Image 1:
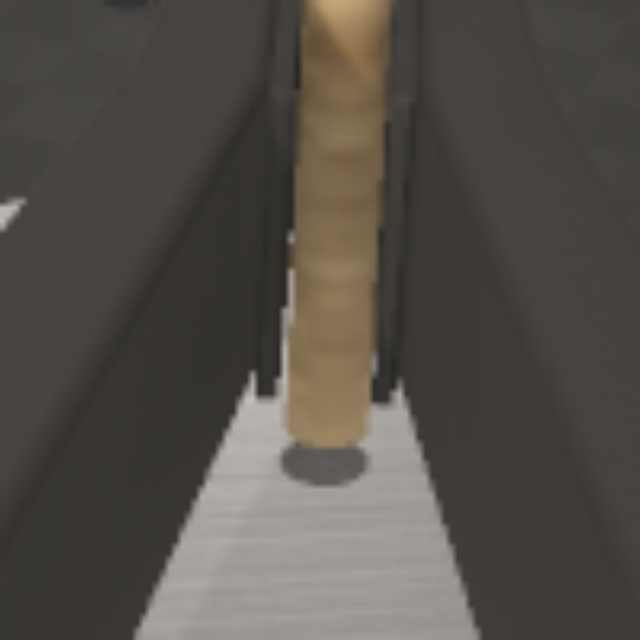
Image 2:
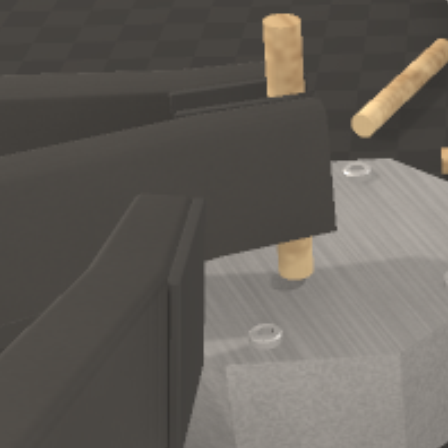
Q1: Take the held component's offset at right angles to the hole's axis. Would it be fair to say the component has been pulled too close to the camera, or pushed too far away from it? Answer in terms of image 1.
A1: pushed
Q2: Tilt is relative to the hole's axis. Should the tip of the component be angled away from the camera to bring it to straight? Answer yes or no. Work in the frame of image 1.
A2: yes
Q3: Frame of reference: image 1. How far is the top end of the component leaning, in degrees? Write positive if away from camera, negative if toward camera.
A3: +2°
